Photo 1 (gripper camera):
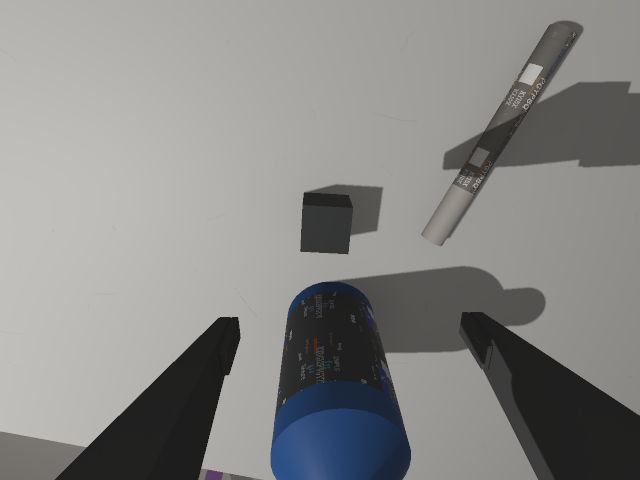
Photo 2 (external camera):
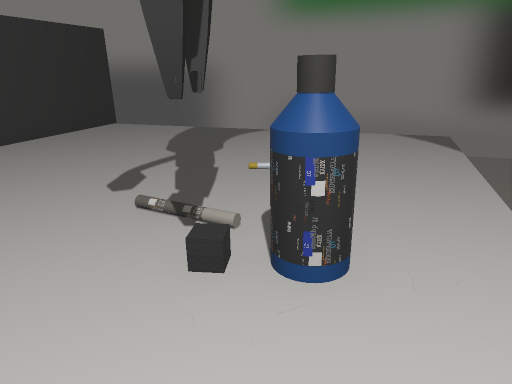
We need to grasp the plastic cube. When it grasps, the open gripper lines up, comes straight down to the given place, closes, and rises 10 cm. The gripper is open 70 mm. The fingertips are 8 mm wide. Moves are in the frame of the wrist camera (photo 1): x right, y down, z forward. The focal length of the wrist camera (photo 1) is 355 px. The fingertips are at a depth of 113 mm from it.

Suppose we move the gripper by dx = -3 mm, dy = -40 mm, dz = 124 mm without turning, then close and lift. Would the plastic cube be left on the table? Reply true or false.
false
